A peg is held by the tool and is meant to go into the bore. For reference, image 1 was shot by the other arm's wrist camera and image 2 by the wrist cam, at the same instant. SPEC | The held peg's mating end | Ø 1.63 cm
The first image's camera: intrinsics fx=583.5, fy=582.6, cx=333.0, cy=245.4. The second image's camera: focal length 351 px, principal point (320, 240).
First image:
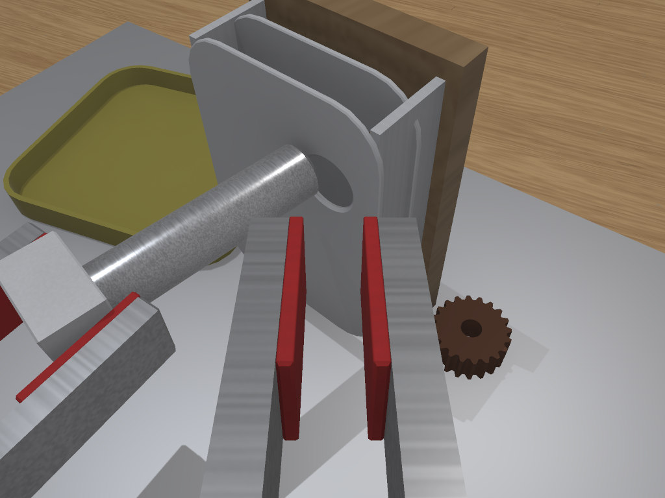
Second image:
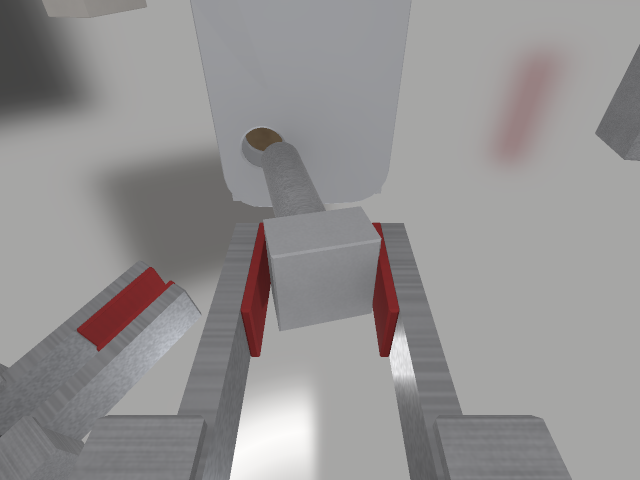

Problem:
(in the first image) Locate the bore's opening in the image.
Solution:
(327, 184)
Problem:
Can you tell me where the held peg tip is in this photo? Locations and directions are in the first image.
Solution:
(303, 168)
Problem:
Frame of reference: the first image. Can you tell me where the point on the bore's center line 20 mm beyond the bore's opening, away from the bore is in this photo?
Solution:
(278, 224)
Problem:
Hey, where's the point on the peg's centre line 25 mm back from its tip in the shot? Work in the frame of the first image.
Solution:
(230, 213)
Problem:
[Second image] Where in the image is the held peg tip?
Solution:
(280, 159)
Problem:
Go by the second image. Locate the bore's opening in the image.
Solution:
(263, 149)
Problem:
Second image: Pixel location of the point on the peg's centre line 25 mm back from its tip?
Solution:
(290, 187)
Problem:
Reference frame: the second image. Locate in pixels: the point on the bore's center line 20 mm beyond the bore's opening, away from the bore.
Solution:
(261, 171)
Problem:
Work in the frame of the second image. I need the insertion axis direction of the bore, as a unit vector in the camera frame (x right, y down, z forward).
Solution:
[-0.10, -0.62, 0.78]
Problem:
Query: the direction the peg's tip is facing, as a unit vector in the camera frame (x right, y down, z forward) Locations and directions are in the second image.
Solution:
[-0.24, -0.59, 0.77]
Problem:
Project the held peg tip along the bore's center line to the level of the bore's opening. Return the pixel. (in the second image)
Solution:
(280, 156)
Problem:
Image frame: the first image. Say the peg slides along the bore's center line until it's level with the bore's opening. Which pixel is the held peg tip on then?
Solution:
(308, 163)
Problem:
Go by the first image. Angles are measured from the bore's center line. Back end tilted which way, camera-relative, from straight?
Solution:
Away from the camera.
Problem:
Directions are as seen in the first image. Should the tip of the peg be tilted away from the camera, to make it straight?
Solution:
Yes
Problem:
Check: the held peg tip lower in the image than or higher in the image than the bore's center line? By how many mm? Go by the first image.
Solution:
7.8 mm higher
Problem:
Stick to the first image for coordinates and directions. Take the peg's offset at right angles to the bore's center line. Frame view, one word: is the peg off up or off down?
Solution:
up
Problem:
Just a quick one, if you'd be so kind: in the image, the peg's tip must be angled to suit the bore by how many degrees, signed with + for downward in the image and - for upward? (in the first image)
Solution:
-6°
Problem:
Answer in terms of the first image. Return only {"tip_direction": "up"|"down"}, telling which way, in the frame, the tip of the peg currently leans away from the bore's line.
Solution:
{"tip_direction": "down"}
